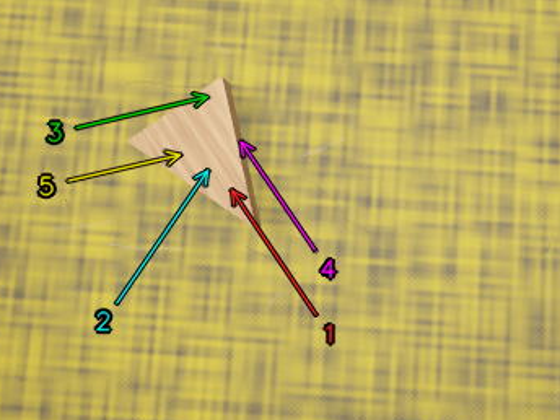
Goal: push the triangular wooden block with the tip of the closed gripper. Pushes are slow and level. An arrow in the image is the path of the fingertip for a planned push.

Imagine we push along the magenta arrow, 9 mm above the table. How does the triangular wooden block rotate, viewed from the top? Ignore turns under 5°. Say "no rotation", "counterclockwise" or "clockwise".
no rotation
